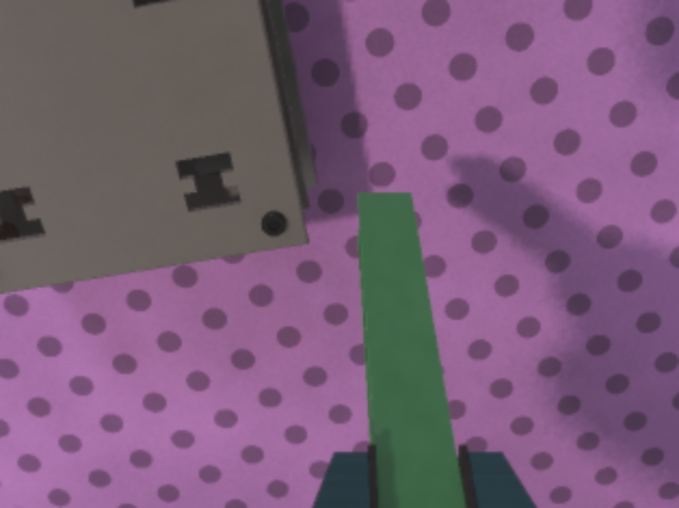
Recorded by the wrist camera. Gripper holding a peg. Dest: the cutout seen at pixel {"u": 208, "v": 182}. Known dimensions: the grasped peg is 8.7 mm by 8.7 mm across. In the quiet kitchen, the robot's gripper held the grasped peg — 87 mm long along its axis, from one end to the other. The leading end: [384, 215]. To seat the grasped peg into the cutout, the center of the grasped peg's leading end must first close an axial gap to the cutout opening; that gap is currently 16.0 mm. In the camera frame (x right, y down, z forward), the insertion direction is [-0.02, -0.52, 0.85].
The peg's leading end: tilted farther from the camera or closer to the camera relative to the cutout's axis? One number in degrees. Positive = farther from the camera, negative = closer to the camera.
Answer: -1
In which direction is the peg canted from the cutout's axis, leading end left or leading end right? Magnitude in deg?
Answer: 0 degrees
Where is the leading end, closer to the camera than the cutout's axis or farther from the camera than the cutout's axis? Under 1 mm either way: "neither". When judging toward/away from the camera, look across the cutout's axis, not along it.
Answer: Closer
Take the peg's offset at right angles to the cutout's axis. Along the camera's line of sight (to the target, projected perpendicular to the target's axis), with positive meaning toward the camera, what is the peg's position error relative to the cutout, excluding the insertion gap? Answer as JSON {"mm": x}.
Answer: {"mm": 2.6}
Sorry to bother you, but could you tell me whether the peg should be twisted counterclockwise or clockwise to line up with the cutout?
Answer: Counterclockwise
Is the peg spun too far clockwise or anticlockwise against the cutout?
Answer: clockwise
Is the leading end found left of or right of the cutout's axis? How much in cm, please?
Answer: Right, 3.05 cm
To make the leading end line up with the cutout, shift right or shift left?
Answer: Left
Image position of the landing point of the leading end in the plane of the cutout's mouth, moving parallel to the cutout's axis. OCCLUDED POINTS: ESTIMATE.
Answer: [379, 179]
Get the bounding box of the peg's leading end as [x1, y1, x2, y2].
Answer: [360, 193, 408, 237]
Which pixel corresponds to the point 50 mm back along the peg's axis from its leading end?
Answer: [402, 381]
